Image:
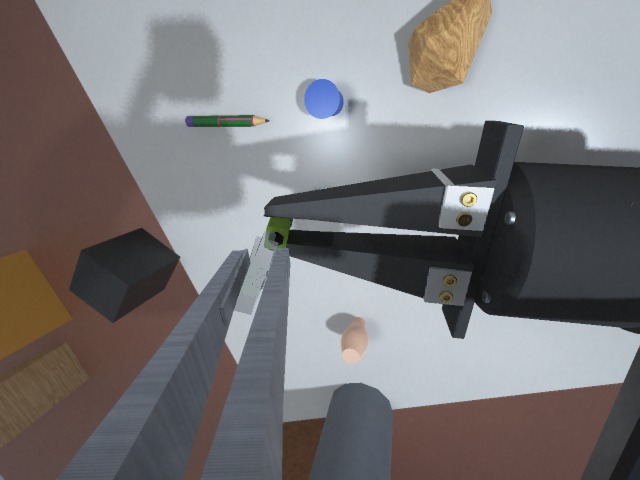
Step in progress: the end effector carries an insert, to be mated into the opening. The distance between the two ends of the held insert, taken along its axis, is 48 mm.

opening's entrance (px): (276, 239)
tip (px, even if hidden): (269, 235)
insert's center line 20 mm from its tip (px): (261, 257)
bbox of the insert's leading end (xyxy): [264, 230, 275, 240]
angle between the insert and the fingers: 3 degrees
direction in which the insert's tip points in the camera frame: [0.00, -0.41, 0.91]
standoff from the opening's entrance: 1.6 mm
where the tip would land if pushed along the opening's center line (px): (270, 233)
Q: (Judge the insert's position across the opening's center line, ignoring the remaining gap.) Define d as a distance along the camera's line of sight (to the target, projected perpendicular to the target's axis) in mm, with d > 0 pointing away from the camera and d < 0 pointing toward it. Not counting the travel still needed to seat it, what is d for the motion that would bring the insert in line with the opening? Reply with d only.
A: 1.8
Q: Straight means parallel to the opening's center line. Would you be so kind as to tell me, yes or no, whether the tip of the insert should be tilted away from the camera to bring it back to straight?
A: No
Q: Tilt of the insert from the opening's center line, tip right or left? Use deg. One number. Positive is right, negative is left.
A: 1
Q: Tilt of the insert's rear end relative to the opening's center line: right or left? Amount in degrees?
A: 1 degree left
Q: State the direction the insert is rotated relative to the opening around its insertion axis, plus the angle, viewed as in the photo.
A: clockwise, 7°
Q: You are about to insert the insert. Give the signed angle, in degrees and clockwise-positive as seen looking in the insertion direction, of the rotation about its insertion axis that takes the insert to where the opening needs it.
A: -7°
